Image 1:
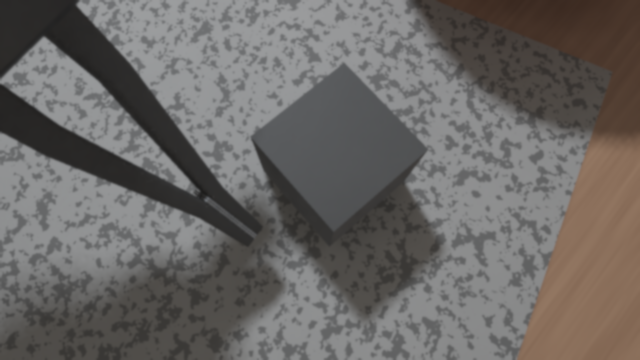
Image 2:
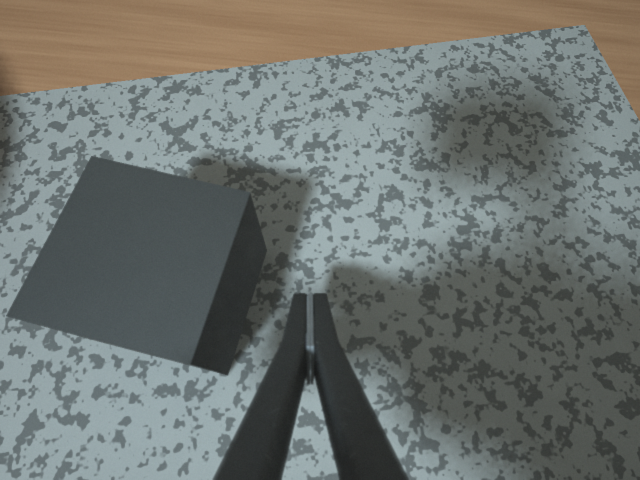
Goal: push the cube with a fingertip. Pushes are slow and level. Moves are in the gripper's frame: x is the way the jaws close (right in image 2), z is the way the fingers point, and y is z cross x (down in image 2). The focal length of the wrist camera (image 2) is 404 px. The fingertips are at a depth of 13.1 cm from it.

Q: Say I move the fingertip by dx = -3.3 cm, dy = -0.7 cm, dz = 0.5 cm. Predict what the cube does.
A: It slides along with almost no turn.
